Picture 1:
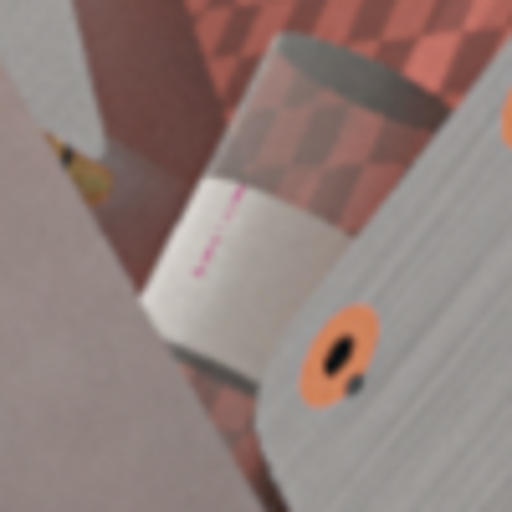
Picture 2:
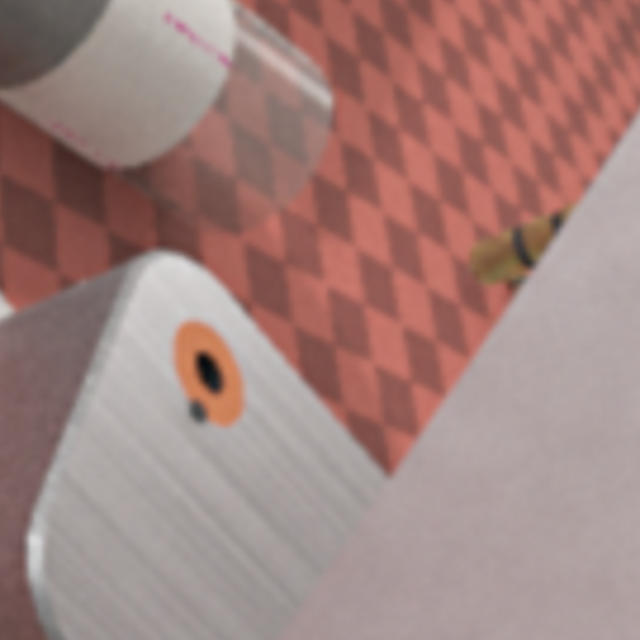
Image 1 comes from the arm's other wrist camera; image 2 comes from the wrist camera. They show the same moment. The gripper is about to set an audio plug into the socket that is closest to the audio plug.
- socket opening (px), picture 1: x=339, y=355
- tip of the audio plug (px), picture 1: x=102, y=191
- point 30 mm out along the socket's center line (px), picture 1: x=45, y=183
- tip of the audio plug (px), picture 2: x=477, y=267
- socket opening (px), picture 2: x=209, y=372
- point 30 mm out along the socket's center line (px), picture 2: x=519, y=244
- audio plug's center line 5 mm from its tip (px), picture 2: x=532, y=245
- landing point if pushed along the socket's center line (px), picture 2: x=222, y=372
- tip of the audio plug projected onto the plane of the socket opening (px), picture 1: x=344, y=334

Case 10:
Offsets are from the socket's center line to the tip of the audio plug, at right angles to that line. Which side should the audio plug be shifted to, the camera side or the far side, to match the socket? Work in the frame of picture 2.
The camera side, 1.9 mm.

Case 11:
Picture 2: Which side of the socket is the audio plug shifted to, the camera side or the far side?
The far side, 1.9 mm.
